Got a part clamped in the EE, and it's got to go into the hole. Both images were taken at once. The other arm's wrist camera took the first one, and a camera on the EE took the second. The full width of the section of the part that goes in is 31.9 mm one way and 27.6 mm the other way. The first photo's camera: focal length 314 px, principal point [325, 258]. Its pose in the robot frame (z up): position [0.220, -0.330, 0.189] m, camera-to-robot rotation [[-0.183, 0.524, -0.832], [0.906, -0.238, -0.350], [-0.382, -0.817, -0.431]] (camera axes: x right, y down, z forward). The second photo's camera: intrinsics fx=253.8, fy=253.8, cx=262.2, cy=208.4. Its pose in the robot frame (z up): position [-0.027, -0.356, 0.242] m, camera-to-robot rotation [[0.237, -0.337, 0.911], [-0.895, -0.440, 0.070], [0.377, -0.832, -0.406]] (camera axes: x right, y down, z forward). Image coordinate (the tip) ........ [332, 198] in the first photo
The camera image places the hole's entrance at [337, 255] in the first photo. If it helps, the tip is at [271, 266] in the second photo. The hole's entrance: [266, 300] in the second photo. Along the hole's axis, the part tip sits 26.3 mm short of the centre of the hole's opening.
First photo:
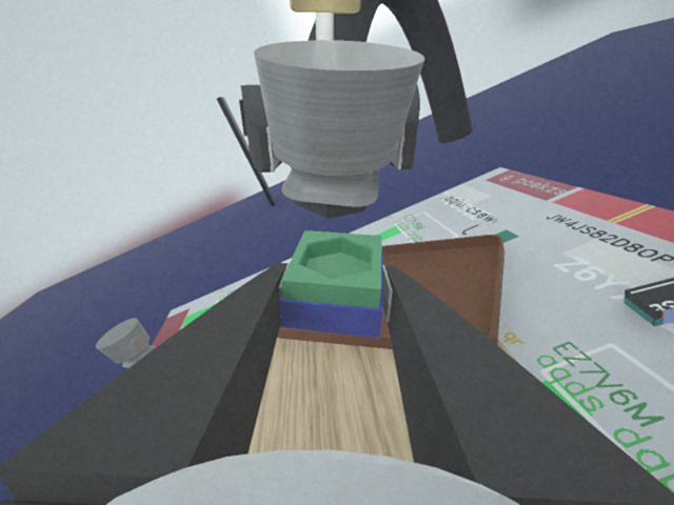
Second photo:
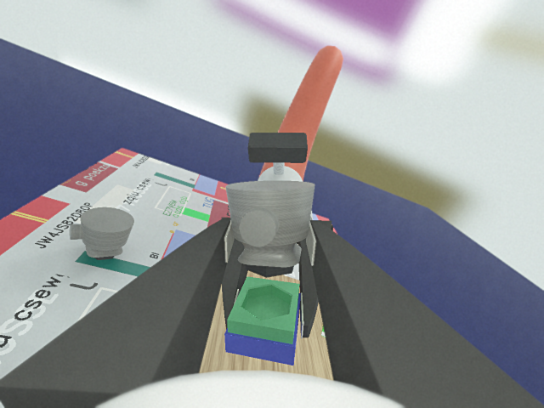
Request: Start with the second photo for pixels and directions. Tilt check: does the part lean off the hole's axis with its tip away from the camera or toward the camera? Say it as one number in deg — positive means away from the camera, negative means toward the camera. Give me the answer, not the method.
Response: -9
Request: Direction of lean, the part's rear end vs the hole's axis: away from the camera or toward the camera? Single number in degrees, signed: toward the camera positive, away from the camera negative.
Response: -9
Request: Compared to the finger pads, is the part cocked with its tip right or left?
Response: Right
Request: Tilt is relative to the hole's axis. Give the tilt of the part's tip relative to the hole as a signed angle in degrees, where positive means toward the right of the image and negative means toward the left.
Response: +2°
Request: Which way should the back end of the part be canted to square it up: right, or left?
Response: It should be canted right.
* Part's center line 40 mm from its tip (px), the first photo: [337, 87]
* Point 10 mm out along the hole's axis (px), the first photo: [337, 235]
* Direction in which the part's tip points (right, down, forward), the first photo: [-0.03, 0.75, 0.66]
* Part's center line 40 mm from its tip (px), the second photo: [270, 201]
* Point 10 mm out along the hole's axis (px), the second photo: [267, 287]
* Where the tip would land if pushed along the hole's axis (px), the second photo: [270, 301]
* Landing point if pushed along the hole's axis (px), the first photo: [332, 254]
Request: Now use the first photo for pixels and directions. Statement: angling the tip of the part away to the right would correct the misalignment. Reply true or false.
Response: true
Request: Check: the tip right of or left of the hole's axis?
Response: Left
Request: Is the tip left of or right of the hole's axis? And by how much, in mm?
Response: Left, 2 mm
